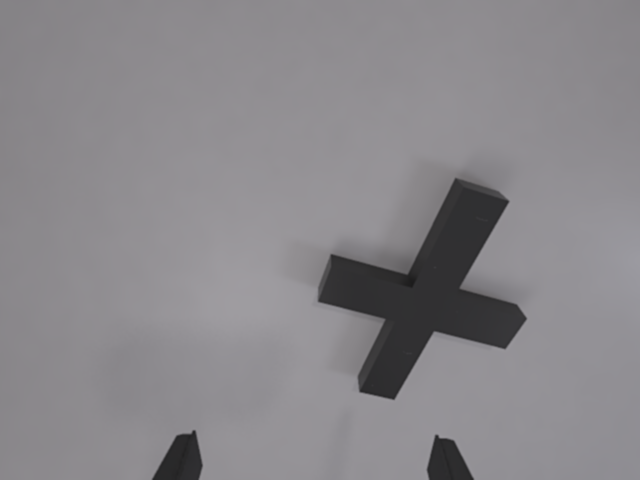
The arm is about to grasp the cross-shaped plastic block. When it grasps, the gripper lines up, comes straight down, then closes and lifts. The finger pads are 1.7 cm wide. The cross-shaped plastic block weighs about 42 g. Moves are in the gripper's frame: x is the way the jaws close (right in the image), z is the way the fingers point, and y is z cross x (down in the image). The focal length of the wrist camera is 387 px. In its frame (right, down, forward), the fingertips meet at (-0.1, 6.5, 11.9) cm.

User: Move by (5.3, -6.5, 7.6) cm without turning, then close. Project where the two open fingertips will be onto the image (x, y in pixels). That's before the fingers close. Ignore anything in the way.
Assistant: (365, 170) and (541, 173)

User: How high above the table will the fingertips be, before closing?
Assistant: 0.7 cm

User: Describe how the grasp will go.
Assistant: A finger catches its edge, and pushes it aside.
